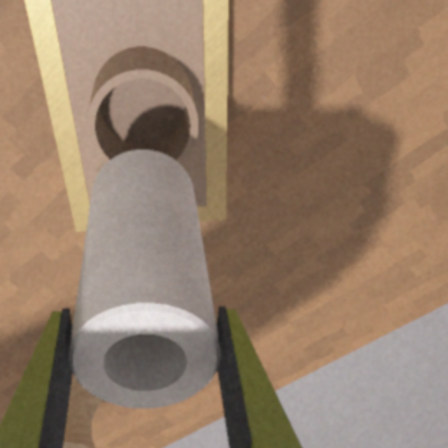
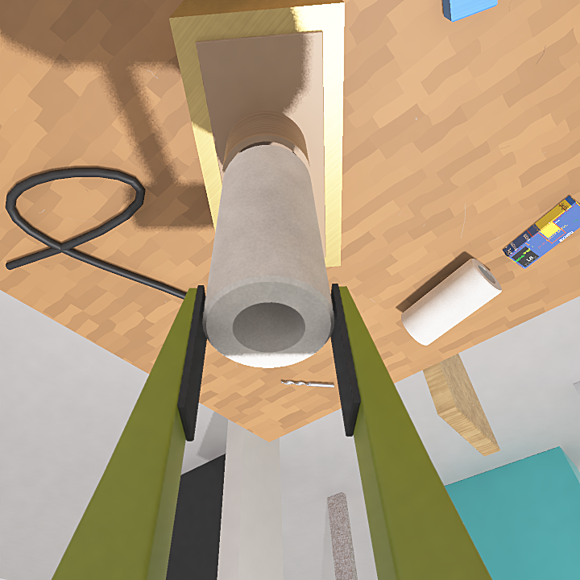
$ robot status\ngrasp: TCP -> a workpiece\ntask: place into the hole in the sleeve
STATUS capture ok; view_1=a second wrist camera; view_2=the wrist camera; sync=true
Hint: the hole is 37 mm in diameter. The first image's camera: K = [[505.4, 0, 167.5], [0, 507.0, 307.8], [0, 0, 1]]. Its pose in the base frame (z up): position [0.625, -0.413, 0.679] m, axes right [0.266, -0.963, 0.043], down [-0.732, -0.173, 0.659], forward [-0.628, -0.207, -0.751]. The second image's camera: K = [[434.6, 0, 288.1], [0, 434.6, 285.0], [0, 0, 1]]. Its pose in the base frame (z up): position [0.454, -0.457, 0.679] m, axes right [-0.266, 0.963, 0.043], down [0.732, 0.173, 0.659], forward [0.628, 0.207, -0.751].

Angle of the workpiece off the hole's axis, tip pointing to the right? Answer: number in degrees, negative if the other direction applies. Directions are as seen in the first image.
0
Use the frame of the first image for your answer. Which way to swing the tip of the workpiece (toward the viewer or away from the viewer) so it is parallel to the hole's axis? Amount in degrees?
0°
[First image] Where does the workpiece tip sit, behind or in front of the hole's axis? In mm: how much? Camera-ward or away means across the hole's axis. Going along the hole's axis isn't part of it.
12 mm behind
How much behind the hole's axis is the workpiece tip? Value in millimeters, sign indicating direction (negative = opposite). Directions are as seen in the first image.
12
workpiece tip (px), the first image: (143, 198)
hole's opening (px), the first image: (142, 128)
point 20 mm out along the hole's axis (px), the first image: (143, 151)
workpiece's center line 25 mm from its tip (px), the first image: (143, 237)
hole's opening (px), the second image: (266, 178)
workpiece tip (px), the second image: (267, 187)
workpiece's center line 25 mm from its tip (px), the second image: (267, 220)
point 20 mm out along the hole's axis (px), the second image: (266, 199)
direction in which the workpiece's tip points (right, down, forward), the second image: [-0.04, -0.66, 0.75]
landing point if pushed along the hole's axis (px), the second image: (266, 154)
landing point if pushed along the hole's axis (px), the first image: (142, 159)
